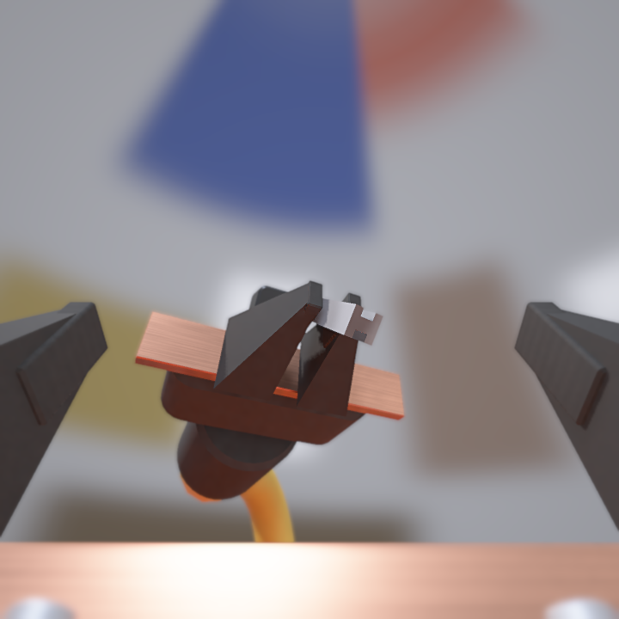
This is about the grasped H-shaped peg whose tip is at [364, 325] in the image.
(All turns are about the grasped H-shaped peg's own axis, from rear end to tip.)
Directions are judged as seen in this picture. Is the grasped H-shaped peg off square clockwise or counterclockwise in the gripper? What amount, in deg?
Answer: clockwise, 6°
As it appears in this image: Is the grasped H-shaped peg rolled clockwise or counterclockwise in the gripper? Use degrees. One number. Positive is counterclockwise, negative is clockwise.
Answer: -6
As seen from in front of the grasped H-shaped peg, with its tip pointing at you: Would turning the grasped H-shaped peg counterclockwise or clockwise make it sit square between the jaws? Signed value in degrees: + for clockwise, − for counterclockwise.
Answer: -6
